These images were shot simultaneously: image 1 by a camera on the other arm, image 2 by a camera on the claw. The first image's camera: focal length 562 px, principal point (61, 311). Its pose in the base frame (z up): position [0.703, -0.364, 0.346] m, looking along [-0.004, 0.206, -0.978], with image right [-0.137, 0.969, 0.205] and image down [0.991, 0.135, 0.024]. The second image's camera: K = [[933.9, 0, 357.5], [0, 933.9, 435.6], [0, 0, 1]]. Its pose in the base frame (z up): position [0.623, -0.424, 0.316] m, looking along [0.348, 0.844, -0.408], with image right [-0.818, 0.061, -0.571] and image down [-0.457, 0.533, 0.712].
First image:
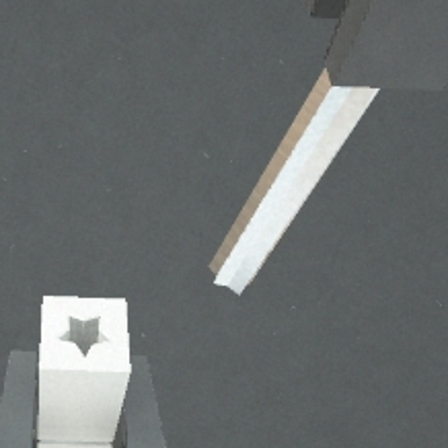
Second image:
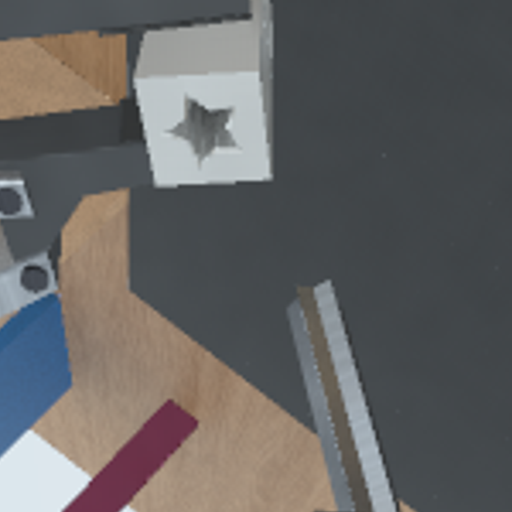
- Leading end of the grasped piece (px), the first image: (228, 279)
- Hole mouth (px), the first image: (84, 332)
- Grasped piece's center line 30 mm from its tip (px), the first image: (314, 141)
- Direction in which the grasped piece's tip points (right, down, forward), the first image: [-0.28, 0.72, 0.64]
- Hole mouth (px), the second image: (205, 131)
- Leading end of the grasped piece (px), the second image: (313, 298)
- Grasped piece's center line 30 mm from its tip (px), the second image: (356, 458)
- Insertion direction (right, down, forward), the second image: [-0.06, -0.71, 0.70]
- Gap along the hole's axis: 2 mm
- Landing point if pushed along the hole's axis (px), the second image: (312, 291)
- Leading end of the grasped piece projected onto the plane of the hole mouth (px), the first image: (225, 285)
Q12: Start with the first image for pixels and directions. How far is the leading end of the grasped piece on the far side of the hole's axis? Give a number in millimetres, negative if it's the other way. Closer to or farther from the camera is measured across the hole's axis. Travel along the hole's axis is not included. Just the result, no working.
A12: 21
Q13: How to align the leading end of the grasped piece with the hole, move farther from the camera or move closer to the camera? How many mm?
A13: Closer, 21 mm
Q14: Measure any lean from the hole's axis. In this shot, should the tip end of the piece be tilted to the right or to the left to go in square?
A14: It should be tilted to the right.
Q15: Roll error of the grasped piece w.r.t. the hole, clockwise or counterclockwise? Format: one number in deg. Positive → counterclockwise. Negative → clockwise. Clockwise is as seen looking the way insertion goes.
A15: 17
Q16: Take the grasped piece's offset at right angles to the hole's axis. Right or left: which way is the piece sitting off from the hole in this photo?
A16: right
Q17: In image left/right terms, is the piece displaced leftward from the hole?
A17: No
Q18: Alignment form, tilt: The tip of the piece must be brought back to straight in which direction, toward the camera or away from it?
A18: The tip must be brought back 13° away from the camera.
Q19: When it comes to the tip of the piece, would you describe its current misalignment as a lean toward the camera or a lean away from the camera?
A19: Toward
